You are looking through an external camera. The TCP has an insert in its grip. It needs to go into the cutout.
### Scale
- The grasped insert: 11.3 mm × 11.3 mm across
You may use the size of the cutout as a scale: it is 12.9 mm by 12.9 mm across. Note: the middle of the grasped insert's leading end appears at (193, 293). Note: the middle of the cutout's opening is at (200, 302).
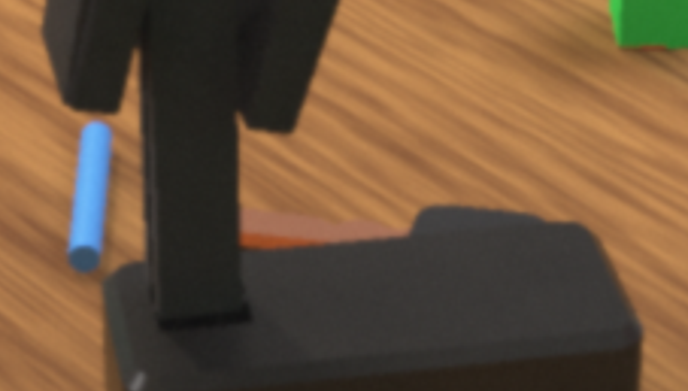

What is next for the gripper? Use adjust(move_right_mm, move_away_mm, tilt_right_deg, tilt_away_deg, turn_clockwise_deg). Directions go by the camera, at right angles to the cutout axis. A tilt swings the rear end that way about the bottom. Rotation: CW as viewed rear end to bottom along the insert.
adjust(0.9, -0.4, 0, 0, 3)
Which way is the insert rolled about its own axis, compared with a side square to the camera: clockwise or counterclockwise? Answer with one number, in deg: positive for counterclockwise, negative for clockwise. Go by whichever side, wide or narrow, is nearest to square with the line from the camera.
10
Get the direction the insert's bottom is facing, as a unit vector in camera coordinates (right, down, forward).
[-0.03, 0.88, 0.48]
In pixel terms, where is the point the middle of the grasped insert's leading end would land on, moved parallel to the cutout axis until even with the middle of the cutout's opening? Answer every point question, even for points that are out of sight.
(193, 301)
